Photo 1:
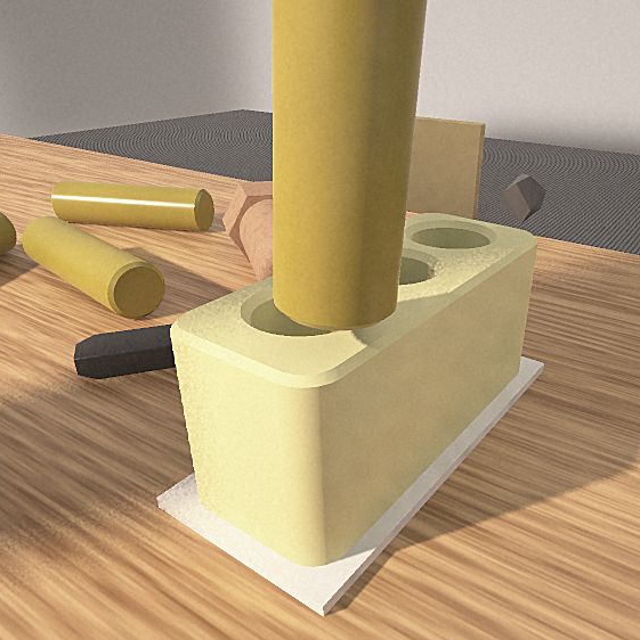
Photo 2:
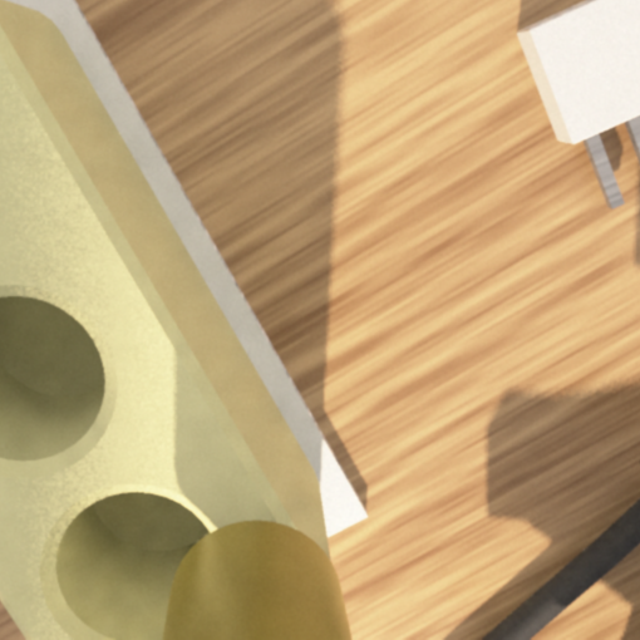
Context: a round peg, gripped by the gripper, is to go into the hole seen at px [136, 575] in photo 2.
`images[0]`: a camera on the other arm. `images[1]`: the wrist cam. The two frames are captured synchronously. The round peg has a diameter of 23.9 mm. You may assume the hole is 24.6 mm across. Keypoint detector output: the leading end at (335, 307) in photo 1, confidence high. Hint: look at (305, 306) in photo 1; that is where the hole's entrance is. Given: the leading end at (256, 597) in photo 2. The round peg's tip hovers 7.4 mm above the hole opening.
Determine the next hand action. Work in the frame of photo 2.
Tilt the round peg's tail end 4 deg away from the camera, pivoting on its leading end. Move the round peg 17.4 mm left and 2.7 mm away from the camera. Then guide it straight in.
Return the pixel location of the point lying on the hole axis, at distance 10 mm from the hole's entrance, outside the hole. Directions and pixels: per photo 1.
(302, 265)
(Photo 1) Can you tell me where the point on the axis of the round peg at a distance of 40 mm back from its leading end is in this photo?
(345, 86)
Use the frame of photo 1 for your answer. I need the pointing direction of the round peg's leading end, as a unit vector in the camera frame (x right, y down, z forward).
[-0.08, 0.88, 0.46]
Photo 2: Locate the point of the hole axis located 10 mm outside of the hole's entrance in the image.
(128, 609)
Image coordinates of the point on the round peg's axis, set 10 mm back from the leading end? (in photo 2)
(256, 631)
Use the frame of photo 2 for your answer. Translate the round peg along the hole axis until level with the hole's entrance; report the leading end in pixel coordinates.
(256, 572)
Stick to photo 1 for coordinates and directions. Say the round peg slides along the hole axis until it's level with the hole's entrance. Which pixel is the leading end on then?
(336, 340)
